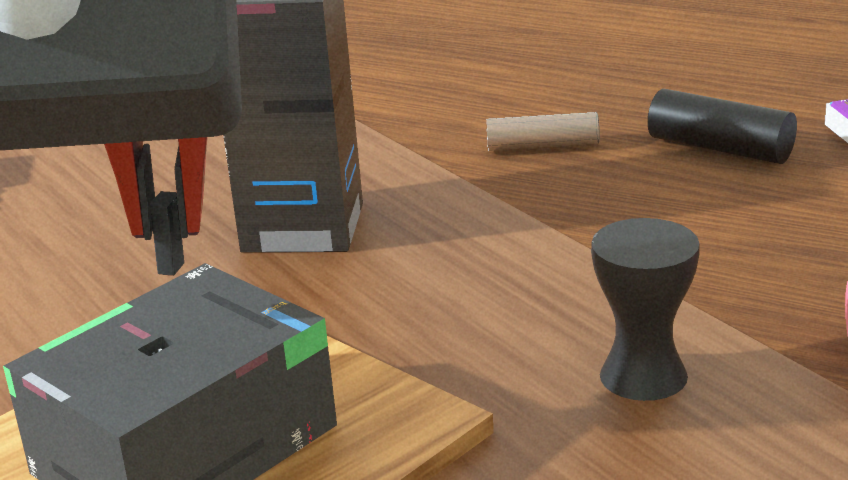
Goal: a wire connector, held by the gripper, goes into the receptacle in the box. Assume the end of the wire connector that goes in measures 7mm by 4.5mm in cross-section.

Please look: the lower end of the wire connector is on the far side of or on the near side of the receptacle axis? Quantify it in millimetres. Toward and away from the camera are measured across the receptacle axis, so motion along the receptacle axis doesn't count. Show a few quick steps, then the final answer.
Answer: Tip at (171, 269), receptacle at (156, 346)
Gap along the axis ≈ 14.1 mm
Pushed straight in, it lands at (179, 318)
Its miss has a component of 22.9 px to the far side
Scale that way ≈ 2.08 px/mm
Offset = 22.9 / 2.08 = 11.0 mm
Answer: Far side, 11.0 mm
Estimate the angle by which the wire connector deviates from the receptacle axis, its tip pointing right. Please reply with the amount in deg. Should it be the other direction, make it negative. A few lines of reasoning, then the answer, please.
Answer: Tip at (171, 269)
10 mm back along its center line: (167, 232)
If it were straight, that would be at (165, 233)
The difference has a component of 2.5 px right
At about 4.22 px/mm, that's 2.5 / 4.22 = 0.6 mm
Its rear end leans asin(0.6 / 10) = 3° that way, so its tip points left
Answer: -3
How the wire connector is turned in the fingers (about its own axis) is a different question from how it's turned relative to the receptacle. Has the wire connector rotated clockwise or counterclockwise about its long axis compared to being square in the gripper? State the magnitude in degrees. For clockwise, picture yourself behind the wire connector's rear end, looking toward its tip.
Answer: Clockwise, 18 deg
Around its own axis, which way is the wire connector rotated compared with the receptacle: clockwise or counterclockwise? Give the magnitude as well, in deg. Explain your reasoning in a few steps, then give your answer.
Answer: Across its tip, its midline runs from (162, 268) to (179, 269)
Matched to the receptacle, that would run from (165, 266) to (176, 271)
So it's rolled about 31° counterclockwise
Answer: Counterclockwise, 31 deg
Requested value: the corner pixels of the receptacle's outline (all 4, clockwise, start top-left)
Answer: (136, 349), (162, 335), (175, 342), (149, 356)
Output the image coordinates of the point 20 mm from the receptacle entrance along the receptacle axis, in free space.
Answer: (142, 274)
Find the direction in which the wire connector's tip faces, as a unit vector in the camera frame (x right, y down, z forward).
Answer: [0.01, 0.90, 0.44]
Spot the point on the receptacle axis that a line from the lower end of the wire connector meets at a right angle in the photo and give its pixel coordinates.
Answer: (146, 295)
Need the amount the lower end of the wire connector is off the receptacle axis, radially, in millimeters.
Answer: 12.9 mm
